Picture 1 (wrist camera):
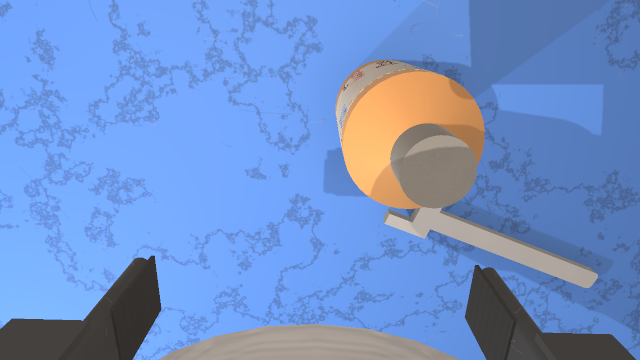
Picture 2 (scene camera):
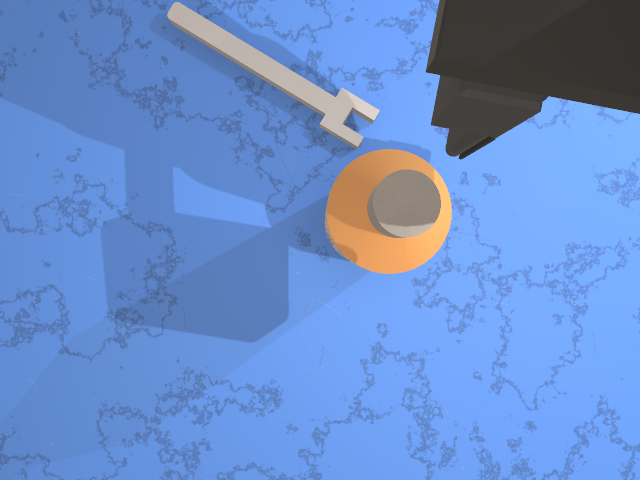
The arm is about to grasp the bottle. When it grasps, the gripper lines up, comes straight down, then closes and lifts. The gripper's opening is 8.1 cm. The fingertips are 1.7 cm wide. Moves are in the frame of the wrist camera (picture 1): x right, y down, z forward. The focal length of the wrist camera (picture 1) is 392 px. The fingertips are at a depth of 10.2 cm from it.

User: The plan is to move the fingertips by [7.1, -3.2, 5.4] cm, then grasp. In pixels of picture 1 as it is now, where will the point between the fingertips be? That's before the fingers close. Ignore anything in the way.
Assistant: [496, 169]

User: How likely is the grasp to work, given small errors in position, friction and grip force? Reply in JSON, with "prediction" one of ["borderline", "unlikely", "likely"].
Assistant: {"prediction": "borderline"}
